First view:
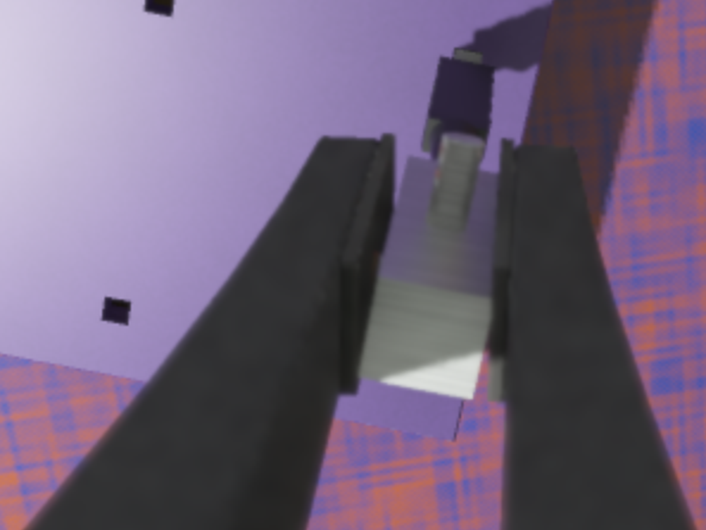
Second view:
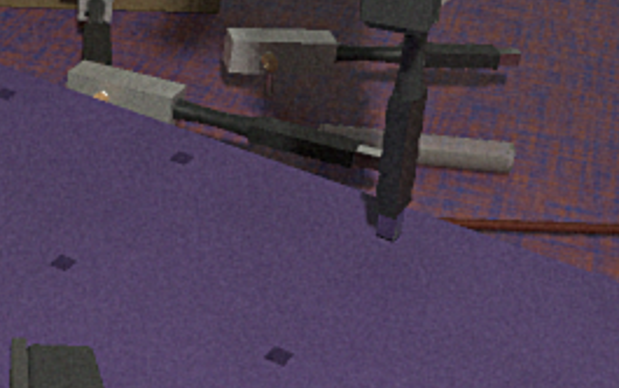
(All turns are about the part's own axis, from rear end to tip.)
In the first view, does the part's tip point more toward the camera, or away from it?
Away

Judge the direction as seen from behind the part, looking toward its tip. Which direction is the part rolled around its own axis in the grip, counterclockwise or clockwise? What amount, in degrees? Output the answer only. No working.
10 deg clockwise

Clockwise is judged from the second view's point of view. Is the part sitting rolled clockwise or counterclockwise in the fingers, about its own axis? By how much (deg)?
10 deg clockwise
